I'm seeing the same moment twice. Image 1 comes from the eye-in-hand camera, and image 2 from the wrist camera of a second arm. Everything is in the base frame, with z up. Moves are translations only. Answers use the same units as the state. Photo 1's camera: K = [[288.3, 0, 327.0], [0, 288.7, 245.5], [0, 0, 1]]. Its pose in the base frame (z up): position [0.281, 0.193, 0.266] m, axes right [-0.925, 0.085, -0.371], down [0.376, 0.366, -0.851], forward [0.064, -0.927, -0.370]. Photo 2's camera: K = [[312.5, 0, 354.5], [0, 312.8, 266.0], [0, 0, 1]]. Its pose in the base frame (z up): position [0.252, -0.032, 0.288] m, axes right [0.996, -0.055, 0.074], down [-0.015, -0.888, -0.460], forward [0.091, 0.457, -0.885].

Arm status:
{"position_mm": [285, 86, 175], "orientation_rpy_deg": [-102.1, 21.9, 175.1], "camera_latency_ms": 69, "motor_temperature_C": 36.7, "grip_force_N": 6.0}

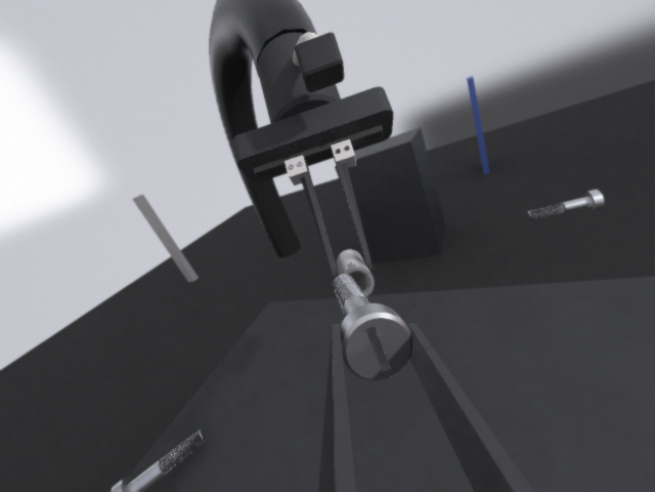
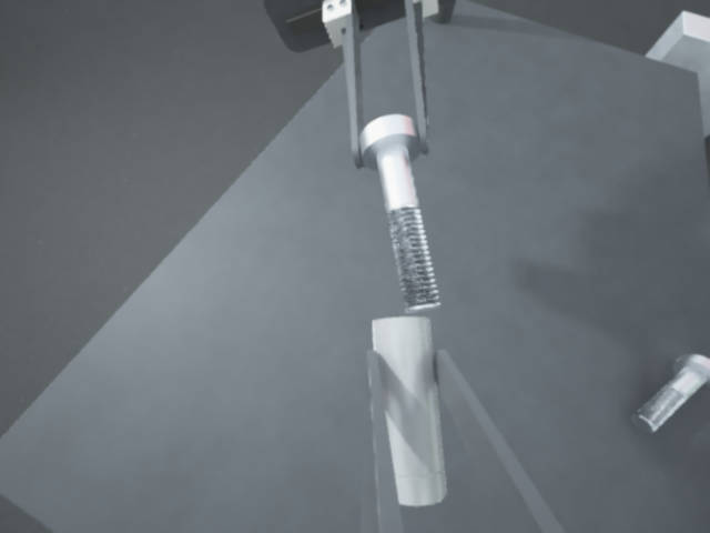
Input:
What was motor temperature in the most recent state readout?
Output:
36.7 C
